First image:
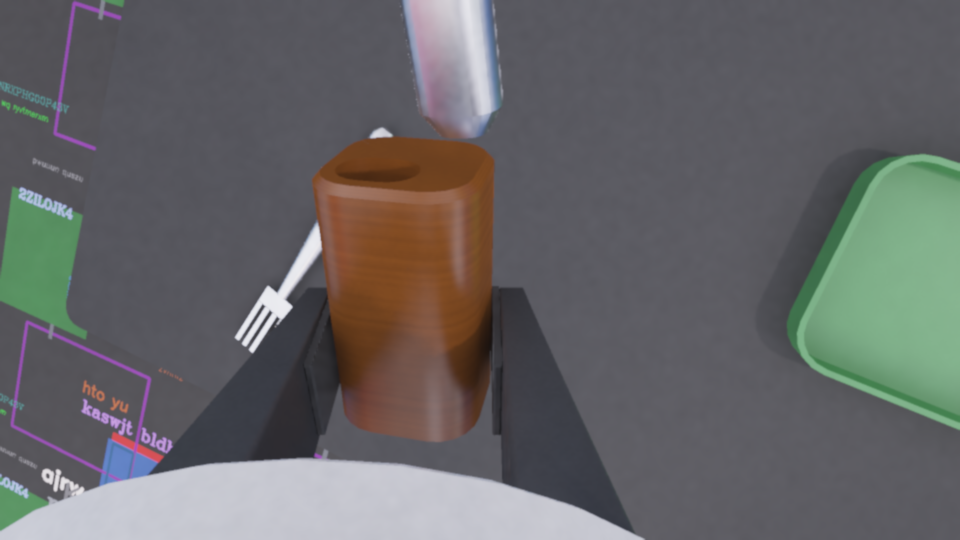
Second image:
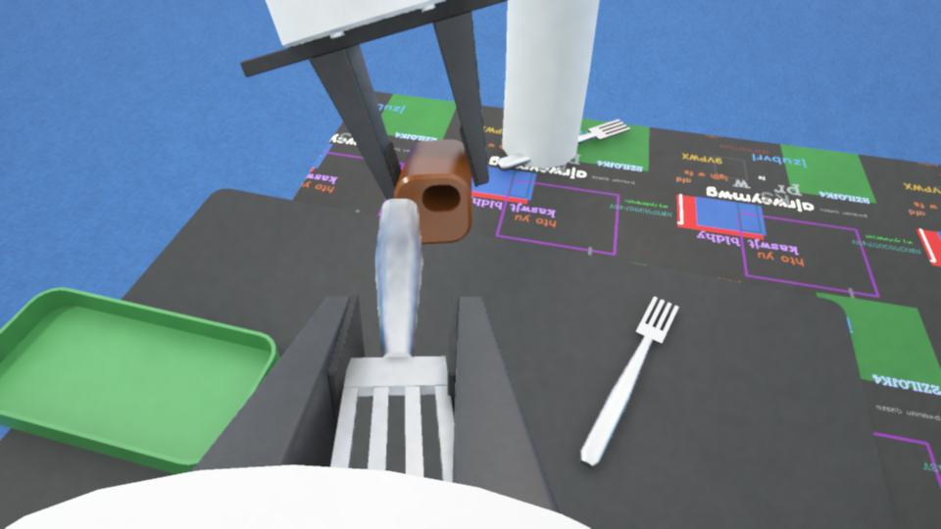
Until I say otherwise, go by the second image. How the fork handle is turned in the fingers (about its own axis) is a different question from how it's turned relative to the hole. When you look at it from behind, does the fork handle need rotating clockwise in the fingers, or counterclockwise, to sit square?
counterclockwise

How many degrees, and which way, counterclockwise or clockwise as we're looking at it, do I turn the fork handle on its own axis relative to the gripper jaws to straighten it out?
2 degrees counterclockwise

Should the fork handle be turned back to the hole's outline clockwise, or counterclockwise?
counterclockwise

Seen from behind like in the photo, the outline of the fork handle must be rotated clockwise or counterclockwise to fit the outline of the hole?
counterclockwise

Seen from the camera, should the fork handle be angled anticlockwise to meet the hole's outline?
Yes

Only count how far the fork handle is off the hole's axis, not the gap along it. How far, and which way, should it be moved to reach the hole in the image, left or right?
13.8 mm right

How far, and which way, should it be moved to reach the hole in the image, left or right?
13.8 mm right

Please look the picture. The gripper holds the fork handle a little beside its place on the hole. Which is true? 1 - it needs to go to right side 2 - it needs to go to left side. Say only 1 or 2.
1

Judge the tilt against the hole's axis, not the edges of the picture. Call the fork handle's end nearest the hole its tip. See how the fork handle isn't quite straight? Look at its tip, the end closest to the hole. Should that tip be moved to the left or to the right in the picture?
Right

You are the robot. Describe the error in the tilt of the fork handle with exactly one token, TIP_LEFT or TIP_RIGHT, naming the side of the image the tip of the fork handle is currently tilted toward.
TIP_LEFT

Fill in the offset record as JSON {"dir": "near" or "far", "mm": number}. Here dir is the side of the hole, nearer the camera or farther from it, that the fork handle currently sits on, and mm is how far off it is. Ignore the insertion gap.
{"dir": "far", "mm": 4.7}

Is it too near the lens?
No

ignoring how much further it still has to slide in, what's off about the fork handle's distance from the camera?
it's too far

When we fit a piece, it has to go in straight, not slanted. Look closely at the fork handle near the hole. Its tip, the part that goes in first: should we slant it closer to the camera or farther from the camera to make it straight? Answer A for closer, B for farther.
A
